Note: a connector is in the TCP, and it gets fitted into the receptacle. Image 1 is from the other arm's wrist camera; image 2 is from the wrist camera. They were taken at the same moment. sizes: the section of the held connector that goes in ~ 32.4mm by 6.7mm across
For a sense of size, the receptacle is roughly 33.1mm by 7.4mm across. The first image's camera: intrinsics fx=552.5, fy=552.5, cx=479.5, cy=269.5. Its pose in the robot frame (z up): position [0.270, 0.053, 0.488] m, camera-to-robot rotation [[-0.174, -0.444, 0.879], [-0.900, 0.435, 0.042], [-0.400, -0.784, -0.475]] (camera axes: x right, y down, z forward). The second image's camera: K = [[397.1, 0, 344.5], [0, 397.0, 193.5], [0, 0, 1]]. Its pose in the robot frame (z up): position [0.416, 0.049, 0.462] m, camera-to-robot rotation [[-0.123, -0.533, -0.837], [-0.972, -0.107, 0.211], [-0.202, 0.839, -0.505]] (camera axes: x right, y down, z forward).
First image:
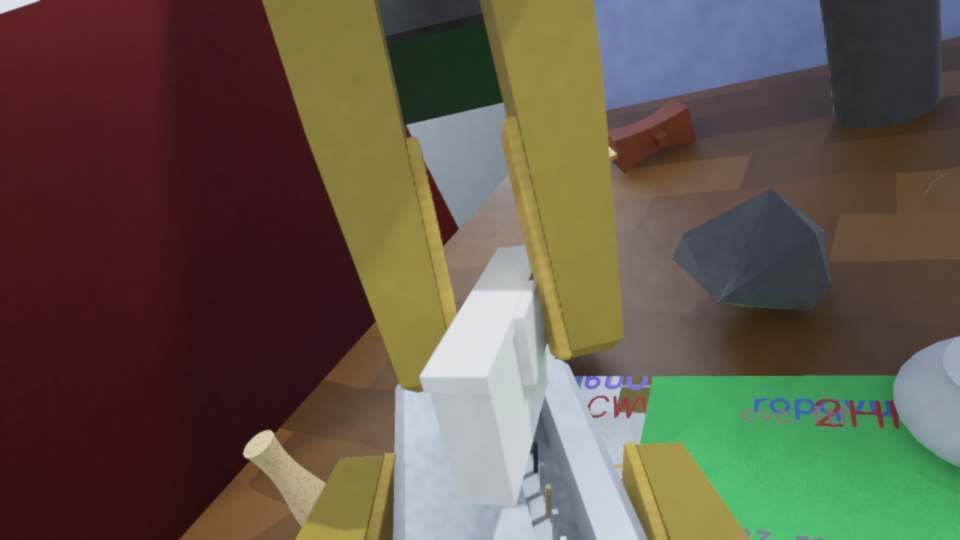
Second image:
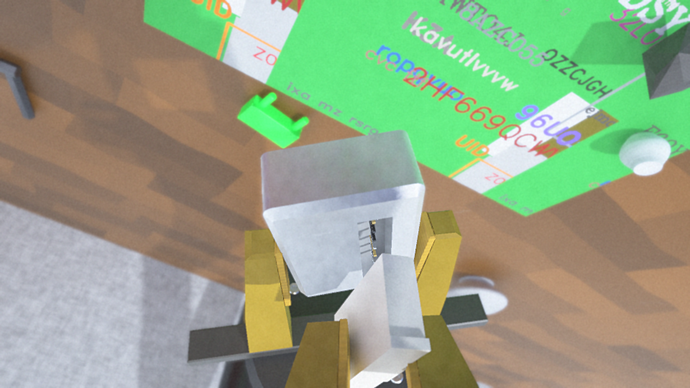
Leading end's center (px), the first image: x=516, y=414
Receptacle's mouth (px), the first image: x=541, y=456
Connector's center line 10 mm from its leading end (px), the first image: x=504, y=353
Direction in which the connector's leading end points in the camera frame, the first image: [0.18, 0.90, 0.39]
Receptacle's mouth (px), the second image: x=376, y=254
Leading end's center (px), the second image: x=368, y=288
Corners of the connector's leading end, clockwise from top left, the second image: x=381, y=252, x=412, y=256, x=359, y=316, x=334, y=313
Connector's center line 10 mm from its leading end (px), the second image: x=372, y=332
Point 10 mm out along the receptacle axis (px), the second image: x=384, y=294
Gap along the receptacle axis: 8 mm
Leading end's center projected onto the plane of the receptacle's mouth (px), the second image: x=362, y=255
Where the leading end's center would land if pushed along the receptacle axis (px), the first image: x=518, y=458
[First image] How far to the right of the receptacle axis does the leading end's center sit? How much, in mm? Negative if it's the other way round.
-3
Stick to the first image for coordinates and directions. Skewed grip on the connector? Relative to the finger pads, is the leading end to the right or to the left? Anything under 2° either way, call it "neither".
neither
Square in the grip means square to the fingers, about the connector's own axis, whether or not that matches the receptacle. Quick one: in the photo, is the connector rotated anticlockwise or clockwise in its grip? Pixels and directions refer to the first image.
It's rotated clockwise in its grip.
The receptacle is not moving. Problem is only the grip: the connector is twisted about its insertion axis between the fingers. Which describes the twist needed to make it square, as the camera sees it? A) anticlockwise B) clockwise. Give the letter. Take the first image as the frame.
A
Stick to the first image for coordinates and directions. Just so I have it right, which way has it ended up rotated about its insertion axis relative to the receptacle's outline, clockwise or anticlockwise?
Clockwise
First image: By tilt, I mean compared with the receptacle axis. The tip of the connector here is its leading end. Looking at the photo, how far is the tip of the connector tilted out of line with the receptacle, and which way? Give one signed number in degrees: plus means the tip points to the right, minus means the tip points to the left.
7.3°
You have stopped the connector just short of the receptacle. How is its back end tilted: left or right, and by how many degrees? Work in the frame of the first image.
Left, 7.3°
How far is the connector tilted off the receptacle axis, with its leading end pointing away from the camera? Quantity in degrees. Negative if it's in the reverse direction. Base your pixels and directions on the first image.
-3.1
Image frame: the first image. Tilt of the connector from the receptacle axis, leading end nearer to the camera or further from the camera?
Nearer
